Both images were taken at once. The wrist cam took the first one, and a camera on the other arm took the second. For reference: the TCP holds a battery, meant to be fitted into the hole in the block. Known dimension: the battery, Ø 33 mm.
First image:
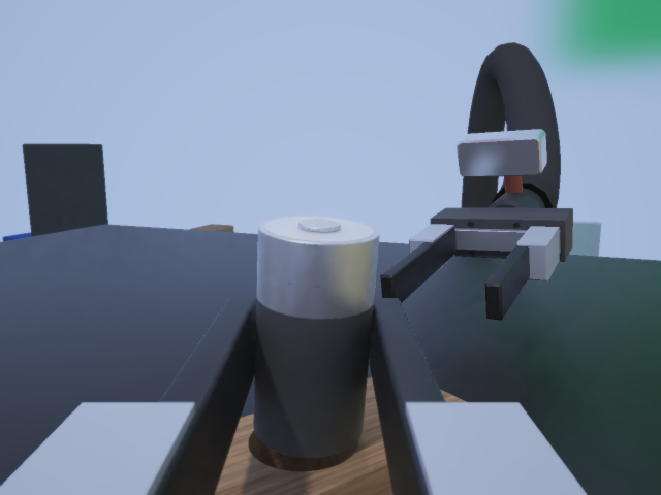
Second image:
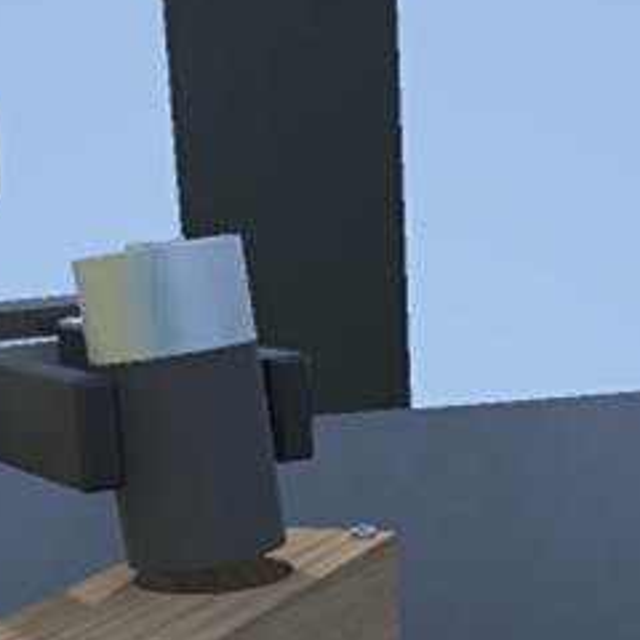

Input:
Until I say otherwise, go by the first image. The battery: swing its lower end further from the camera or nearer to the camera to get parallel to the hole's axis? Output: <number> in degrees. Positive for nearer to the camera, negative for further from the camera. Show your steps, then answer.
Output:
If it were straight, the battery would be seen about 62° from end-on
It's seen about 57° from end-on
Its top leans 62 - 57 = 5° nearer to the camera, so its lower end points further from the camera
Answer: +5
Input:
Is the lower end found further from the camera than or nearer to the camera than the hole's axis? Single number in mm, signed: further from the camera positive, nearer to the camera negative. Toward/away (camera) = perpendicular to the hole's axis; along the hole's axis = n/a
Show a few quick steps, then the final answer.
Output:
The first image: lower end at (308, 424), hole at (304, 439)
The second image: lower end at (208, 554), hole at (213, 573)
Let g be the gap along the axis, d the offset away from the first image's camera, and s the offset to the right in the first image
s ≈ 1.3 mm
In the first image it looks 4.2 mm out along the axis: 0.87 g + 0.5 d = 4.2
In the second image it looks 4.1 mm out along the axis: 0.97 g - 0.21 d - 0.12 s = 4.1
Solving: g = 4.5 mm, d = 0.6 mm
Answer: +0.6
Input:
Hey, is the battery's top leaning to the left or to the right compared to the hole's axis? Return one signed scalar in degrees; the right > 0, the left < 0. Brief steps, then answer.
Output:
Lower end at (308, 424)
50 mm back along its center line: (317, 266)
If it were straight, that would be at (307, 262)
The difference has a component of 9.9 px to the right
At about 3.55 px/mm, that's 9.9 / 3.55 = 2.8 mm
Its top leans asin(2.8 / 50) = 3° that way, so its lower end points to the left
Answer: +3
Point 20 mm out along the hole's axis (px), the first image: (303, 377)
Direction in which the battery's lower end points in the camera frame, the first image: [-0.06, 0.96, 0.26]
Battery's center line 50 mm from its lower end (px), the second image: (165, 304)
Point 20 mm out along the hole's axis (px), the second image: (206, 477)
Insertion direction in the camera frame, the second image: [0.05, 0.95, 0.31]
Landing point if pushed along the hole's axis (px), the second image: (209, 575)
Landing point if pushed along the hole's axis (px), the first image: (308, 437)
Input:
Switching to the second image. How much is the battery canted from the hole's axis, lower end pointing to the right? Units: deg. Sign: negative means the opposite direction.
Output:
+5
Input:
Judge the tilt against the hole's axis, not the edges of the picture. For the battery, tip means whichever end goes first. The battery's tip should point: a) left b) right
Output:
a
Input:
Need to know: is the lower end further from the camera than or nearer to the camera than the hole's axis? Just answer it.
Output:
Nearer
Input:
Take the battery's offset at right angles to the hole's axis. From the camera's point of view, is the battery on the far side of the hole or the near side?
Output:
The near side
